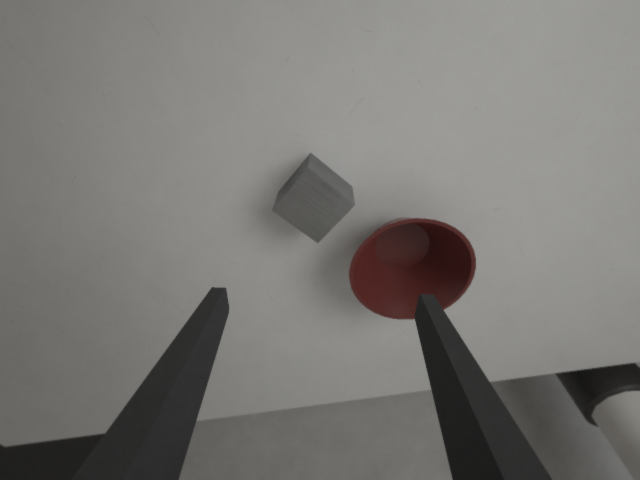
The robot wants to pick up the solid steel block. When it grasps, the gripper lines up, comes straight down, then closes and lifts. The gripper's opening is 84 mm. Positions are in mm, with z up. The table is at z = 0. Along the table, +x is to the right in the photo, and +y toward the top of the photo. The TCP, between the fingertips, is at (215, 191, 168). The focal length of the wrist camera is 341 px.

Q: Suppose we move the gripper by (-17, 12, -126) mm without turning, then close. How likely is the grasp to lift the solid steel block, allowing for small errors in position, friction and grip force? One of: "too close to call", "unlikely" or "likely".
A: unlikely

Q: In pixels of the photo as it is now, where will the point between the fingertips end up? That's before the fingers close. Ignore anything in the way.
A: (302, 175)

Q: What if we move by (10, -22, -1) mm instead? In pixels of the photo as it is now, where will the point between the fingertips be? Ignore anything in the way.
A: (342, 335)

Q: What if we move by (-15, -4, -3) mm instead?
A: (289, 302)

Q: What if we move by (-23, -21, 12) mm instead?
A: (269, 353)

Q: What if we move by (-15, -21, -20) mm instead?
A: (294, 306)
